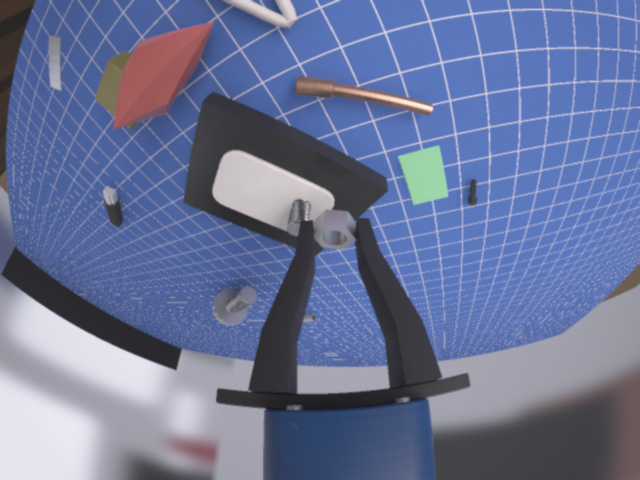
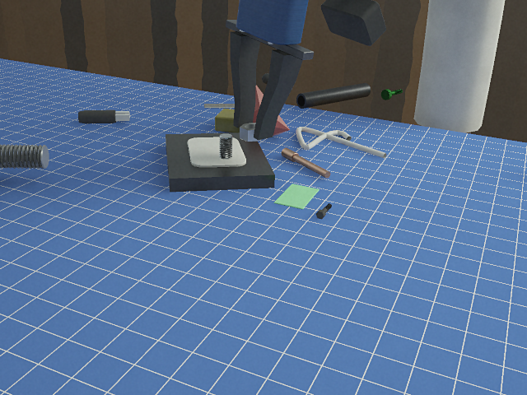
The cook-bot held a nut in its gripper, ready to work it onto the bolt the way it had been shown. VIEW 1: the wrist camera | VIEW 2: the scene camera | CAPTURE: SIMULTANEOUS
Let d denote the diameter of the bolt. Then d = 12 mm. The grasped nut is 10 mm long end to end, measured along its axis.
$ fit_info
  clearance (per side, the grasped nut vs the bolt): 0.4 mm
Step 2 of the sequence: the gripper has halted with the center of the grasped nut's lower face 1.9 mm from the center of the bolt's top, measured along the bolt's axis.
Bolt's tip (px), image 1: [296, 230]
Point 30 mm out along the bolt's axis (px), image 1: [287, 277]
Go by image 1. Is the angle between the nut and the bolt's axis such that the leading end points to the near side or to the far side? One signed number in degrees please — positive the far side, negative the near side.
-2
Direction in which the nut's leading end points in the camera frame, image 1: [0.13, -0.81, 0.58]
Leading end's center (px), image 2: [252, 137]
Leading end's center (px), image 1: [335, 221]
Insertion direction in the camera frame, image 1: [0.10, -0.79, 0.61]
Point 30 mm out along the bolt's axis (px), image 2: [226, 102]
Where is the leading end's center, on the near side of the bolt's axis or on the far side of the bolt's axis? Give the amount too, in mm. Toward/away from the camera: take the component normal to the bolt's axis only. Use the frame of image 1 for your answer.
Near side, 14 mm
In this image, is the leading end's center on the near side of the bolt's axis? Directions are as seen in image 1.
Yes
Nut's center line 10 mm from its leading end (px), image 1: [334, 237]
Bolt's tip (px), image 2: [226, 135]
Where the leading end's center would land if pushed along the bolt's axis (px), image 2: [252, 139]
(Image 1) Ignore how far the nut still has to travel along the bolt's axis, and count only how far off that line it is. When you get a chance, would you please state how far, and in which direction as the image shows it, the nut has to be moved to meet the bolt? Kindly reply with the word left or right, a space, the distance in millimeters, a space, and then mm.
left 20 mm
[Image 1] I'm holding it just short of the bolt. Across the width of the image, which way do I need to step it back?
To the left.
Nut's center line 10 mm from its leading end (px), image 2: [252, 126]
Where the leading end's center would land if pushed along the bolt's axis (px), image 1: [336, 219]
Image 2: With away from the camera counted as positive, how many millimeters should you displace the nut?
10 mm
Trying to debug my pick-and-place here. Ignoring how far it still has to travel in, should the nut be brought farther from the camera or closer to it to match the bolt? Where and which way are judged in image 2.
Farther
